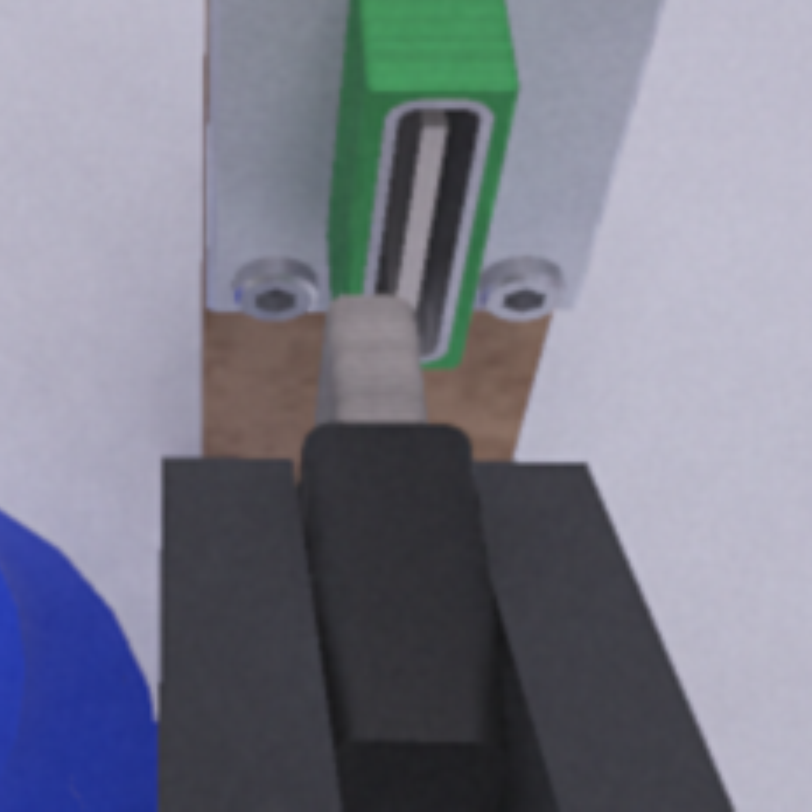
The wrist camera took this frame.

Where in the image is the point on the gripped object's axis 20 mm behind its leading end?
(376, 767)
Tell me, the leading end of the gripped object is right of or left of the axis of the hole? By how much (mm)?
left, 6 mm
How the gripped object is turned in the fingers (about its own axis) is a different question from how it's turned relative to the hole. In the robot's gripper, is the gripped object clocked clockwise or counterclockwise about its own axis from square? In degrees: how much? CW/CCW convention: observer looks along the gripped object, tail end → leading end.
0 deg
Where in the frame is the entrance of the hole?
(418, 243)
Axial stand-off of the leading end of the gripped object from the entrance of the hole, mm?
16 mm
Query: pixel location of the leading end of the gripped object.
(351, 453)
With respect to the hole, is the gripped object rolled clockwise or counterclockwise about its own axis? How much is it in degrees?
clockwise, 1 deg
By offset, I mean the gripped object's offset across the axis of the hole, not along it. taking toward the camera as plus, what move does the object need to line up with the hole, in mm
-2 mm
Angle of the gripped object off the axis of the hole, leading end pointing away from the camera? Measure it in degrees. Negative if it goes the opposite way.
9
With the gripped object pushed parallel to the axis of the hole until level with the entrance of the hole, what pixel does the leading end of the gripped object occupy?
(334, 230)
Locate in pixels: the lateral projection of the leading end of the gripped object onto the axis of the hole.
(442, 465)
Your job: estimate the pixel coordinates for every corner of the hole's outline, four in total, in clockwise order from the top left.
(398, 107), (483, 107), (435, 357), (364, 357)
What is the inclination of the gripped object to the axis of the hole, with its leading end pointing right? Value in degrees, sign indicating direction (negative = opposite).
-1
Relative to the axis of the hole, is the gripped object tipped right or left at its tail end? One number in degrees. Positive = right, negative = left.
1
